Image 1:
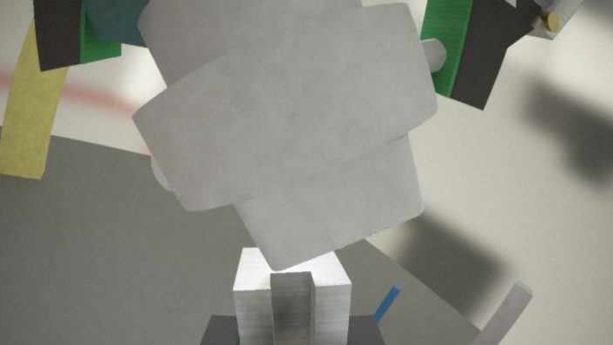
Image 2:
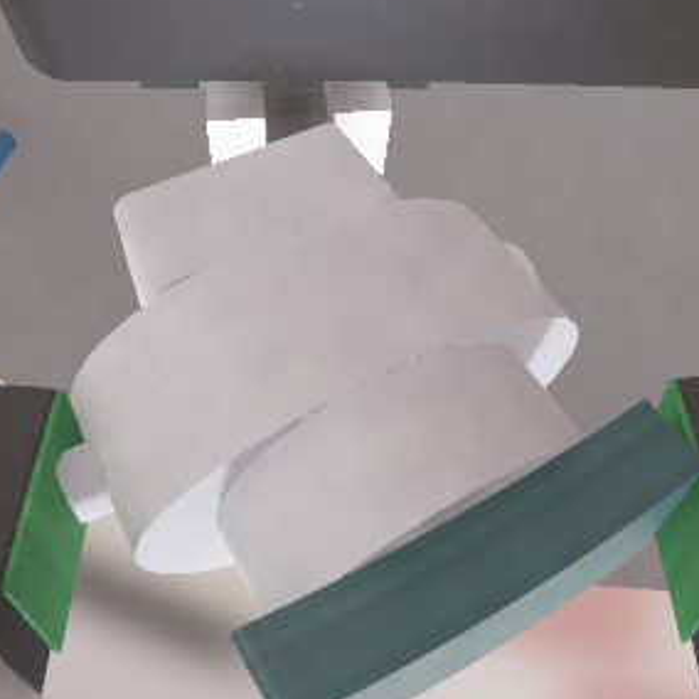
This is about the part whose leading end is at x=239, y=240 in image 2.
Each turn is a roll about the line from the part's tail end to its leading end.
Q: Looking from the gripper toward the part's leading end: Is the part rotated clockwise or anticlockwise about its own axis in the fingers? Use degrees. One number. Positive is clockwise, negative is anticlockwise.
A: 2
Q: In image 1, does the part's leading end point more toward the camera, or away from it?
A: away
